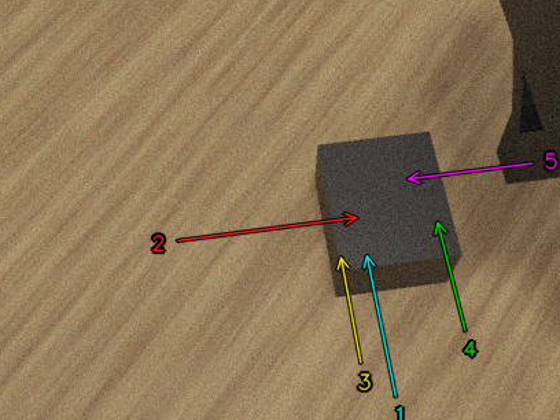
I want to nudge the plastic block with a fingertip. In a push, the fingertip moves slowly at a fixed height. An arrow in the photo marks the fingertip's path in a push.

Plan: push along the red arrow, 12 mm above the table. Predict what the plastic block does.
It slides along with almost no turn.
